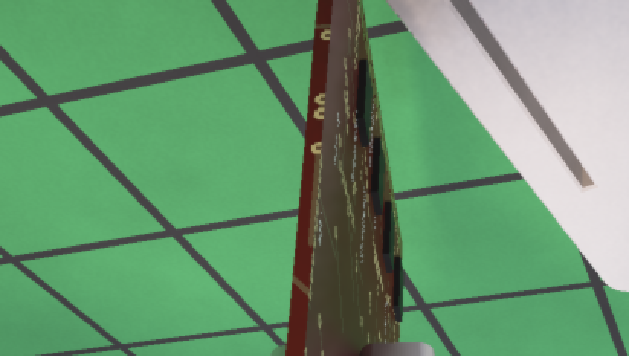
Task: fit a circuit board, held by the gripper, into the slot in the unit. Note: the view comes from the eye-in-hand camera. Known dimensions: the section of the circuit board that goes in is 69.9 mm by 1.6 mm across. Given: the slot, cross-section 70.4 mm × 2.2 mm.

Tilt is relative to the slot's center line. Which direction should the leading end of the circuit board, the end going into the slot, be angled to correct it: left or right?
right
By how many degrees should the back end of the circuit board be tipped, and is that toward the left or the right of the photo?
2°, toward the left.
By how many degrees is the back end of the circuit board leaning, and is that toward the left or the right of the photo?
2°, toward the right.
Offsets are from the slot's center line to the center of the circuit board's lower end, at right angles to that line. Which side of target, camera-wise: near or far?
Far.
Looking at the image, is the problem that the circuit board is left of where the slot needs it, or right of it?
It's left of it.
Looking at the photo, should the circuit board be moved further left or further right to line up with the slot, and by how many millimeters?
Further right, 15 mm
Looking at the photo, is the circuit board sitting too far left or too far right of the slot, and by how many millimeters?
Too far left, 15 mm
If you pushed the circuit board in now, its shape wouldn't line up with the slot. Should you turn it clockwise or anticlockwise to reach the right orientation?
Turn it anticlockwise.
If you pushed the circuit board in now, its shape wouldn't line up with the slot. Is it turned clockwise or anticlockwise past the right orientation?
It's turned clockwise past it.
